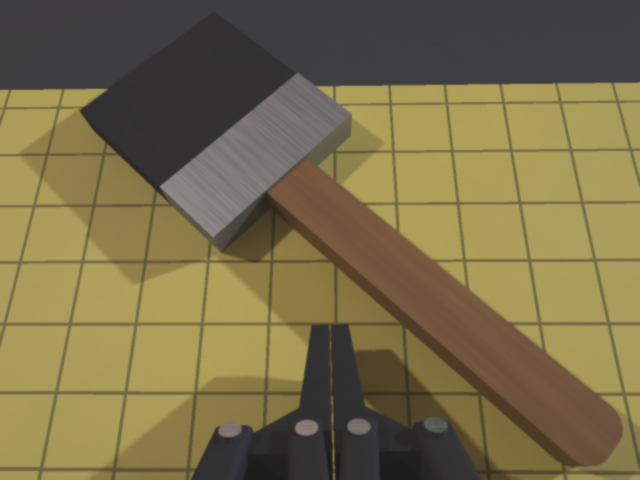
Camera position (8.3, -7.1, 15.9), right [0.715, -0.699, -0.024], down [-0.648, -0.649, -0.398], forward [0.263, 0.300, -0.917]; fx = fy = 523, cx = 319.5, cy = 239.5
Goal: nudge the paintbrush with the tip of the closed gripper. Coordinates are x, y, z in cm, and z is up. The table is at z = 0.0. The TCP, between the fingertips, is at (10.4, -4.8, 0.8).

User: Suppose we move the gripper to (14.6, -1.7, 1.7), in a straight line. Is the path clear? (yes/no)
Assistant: no

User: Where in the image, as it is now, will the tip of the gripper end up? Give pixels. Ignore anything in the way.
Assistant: (355, 179)

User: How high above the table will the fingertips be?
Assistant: 1.7 cm

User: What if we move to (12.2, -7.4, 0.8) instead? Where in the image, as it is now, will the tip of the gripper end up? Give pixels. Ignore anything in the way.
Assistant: (440, 369)

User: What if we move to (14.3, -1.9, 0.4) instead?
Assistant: (350, 207)

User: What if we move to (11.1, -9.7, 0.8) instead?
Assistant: (481, 463)
